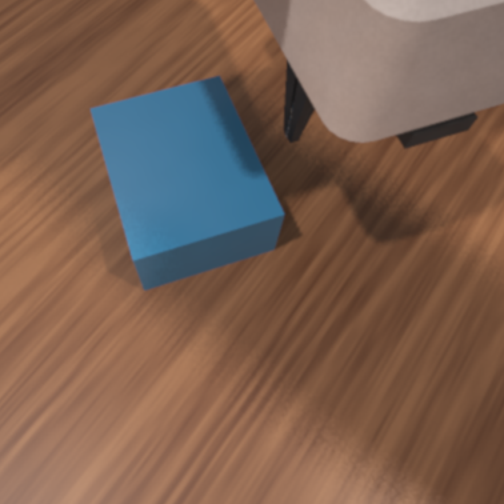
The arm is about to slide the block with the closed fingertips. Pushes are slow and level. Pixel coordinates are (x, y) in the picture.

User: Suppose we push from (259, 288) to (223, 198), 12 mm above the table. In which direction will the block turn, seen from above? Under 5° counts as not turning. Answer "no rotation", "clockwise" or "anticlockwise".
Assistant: anticlockwise
